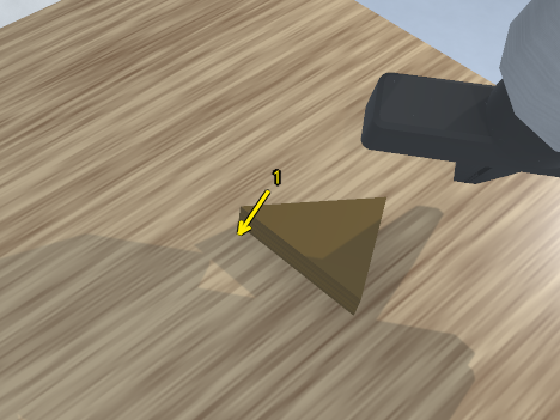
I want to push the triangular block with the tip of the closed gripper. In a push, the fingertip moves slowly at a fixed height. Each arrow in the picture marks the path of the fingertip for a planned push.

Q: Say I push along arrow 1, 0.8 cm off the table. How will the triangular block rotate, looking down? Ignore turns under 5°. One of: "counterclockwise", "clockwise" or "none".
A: counterclockwise
